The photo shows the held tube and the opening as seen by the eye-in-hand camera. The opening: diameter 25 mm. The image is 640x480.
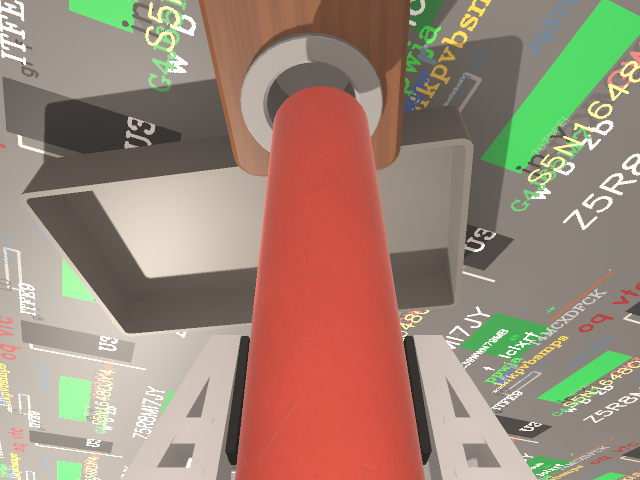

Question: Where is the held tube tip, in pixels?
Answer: (320, 130)
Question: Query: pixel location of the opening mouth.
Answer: (311, 107)
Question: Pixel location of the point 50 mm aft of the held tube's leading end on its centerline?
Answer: (324, 279)
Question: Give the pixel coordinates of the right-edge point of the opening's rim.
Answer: (356, 108)
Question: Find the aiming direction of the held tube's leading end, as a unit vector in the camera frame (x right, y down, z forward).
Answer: [-0.01, -0.70, 0.71]
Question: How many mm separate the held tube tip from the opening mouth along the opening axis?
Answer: 12.8 mm
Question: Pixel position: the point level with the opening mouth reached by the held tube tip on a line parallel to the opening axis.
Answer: (320, 105)
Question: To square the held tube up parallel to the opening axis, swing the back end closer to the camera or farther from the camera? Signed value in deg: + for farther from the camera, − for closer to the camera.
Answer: 0
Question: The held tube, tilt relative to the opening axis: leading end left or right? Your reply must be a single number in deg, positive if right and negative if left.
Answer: -1
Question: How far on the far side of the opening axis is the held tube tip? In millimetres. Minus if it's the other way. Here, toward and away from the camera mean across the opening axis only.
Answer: -0.7
